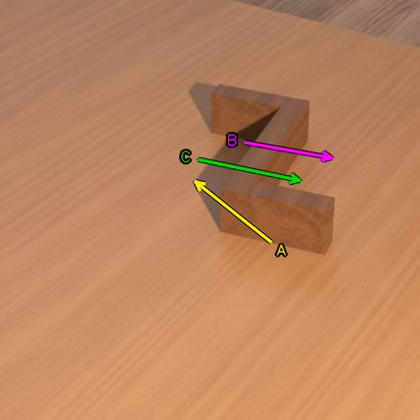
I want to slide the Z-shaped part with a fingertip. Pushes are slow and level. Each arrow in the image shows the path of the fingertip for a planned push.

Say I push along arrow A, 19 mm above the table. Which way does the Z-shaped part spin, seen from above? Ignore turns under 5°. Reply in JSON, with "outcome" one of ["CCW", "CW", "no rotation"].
{"outcome": "CW"}
